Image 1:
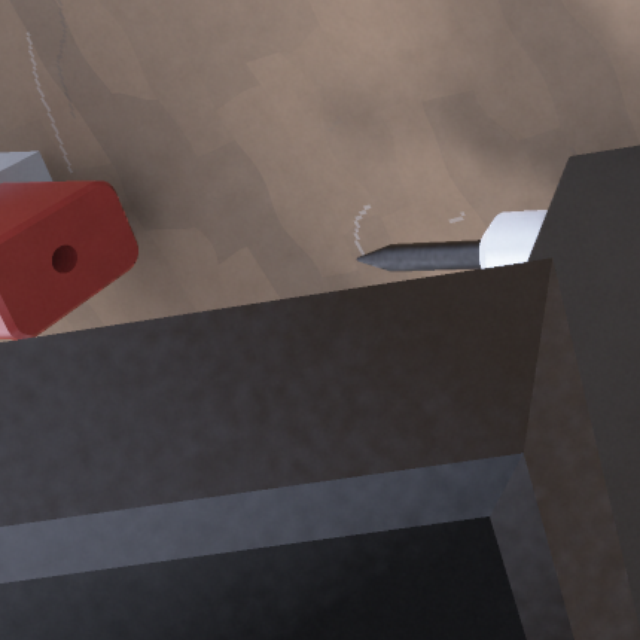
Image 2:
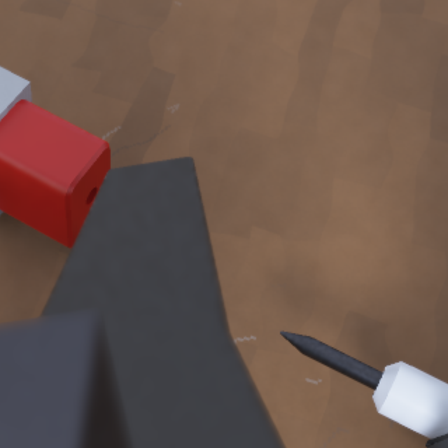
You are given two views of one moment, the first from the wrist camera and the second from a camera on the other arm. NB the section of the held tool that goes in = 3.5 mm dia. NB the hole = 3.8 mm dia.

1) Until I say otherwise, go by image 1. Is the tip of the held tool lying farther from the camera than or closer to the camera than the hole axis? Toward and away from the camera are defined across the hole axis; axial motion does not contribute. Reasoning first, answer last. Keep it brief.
Image 1: leading end at [357, 259], hole at [64, 259]
Image 2: leading end at [280, 332], hole at [91, 196]
Let g be the gap along the axis, d the offset away from image 1's camera, and s the offset downward in image 1
s ≈ -0.6 mm
In image 1 it looks 31.9 mm out along the axis: 0.63 g + 0.78 d = 31.9
In image 2 it looks 41.5 mm out along the axis: 0.95 g + 0.15 d - 0.28 s = 41.5
Solving: g = 42.5 mm, d = 6.6 mm
Final answer: Farther
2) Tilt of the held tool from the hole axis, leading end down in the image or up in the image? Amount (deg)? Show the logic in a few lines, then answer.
Leading end at [357, 259]
20 mm back along its center line: [496, 253]
If it were straight, that would be at [497, 261]
The difference has a component of 7.8 px up in the image
At about 8.45 px/mm, that's 7.8 / 8.45 = 0.9 mm
Its rear end leans asin(0.9 / 20) = 3° that way, so its leading end points down in the image
Final answer: Down, 3°
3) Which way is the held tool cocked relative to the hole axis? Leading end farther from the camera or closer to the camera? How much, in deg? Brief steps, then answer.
Leading end at [357, 259]
20 mm back along its center line: [496, 253]
If it were straight, that would be at [497, 261]
The difference has a component of 1.4 px closer to the camera
At about 3.98 px/mm, that's 1.4 / 3.98 = 0.4 mm
Its rear end leans asin(0.4 / 20) = 1° that way, so its leading end points farther from the camera
Final answer: Farther, 1°
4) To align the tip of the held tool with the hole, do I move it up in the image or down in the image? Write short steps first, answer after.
Leading end at [357, 259], hole at [64, 259]
Gap along the axis ≈ 42.5 mm
Pushed straight in, it lands at [107, 255]
Its miss has a component of 4.7 px up in the image
Scale that way ≈ 7.31 px/mm
Offset = 4.7 / 7.31 = 0.6 mm
Final answer: Down
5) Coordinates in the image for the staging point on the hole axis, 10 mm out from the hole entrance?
[120, 260]
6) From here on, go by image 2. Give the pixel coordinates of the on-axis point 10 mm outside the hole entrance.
[136, 220]
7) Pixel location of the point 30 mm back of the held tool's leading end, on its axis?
[436, 410]
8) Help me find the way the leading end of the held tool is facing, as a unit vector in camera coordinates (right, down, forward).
[-0.88, -0.41, 0.22]
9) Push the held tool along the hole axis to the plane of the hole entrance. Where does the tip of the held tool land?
[83, 224]
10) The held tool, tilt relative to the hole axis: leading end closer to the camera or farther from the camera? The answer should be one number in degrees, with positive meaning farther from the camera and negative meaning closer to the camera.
-2
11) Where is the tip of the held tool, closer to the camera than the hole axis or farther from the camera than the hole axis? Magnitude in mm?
Farther, 3.8 mm
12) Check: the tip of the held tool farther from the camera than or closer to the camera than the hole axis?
Farther
